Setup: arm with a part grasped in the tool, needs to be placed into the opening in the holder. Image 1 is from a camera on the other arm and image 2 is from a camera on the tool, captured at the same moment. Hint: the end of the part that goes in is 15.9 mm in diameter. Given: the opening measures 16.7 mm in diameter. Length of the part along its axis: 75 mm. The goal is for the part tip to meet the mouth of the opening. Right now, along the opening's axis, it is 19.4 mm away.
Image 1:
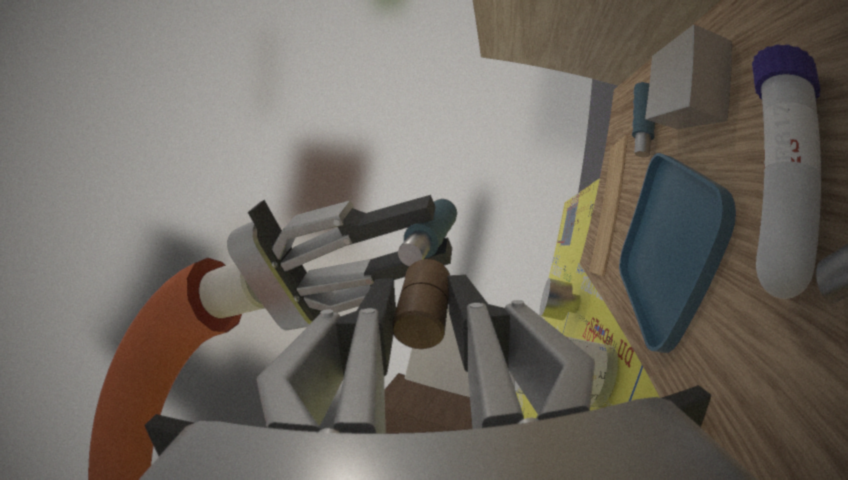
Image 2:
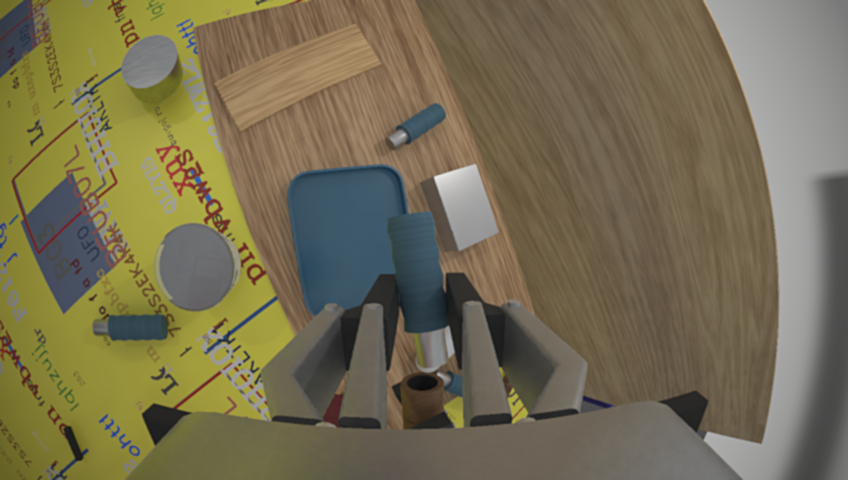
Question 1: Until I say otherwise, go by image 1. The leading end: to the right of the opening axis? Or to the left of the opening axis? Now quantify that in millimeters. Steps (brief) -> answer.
Leading end at (409, 255), opening at (428, 277)
Gap along the axis ≈ 19.4 mm
Pushed straight in, it lands at (404, 274)
Its miss has a component of 24.4 px to the left
Scale that way ≈ 1.84 px/mm
Offset = 24.4 / 1.84 = 13.3 mm
=> left, 13.3 mm
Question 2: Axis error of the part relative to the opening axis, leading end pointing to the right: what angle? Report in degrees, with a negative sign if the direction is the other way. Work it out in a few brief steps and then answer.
Leading end at (409, 255)
50 mm back along its center line: (434, 223)
If it were straight, that would be at (421, 217)
The difference has a component of 14.2 px to the right
At about 1.4 px/mm, that's 14.2 / 1.4 = 10.1 mm
Its tail end leans asin(10.1 / 50) = 12° that way, so its leading end points to the left
=> -12
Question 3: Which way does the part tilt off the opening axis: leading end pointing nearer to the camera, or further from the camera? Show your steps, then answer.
Leading end at (409, 255)
50 mm back along its center line: (434, 223)
If it were straight, that would be at (421, 217)
The difference has a component of 2.0 px further from the camera
At about 1.24 px/mm, that's 2.0 / 1.24 = 1.6 mm
Its tail end leans asin(1.6 / 50) = 2° that way, so its leading end points nearer to the camera
=> nearer
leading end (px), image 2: (433, 362)
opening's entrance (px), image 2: (422, 382)
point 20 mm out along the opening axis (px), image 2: (421, 351)
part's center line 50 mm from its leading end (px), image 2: (417, 266)
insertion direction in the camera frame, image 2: [0.02, 0.99, 0.15]
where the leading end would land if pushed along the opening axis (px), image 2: (433, 393)
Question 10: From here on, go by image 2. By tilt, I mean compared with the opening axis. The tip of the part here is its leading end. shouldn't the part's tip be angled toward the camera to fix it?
no
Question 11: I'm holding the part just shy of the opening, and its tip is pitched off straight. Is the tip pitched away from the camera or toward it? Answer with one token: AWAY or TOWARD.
TOWARD
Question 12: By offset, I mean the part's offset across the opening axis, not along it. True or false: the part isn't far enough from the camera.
True
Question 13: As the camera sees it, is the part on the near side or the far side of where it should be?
the near side
